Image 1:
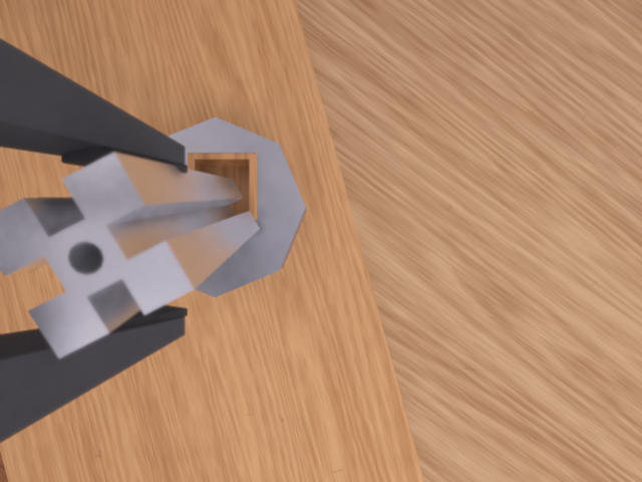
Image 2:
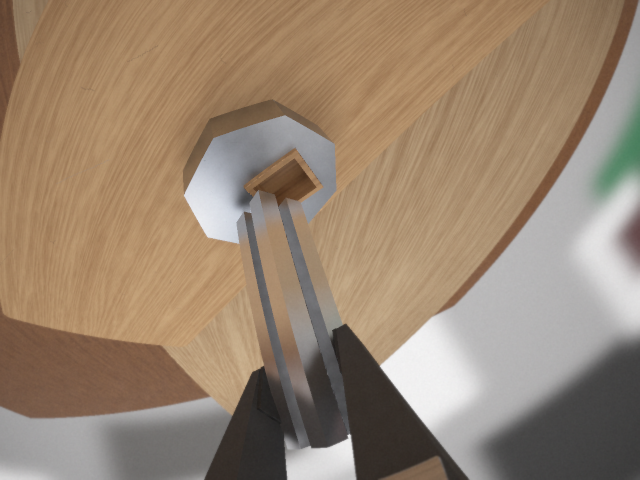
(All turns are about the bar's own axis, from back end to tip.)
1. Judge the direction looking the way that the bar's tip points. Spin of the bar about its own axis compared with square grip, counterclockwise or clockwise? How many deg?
27° counterclockwise
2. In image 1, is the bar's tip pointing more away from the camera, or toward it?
away
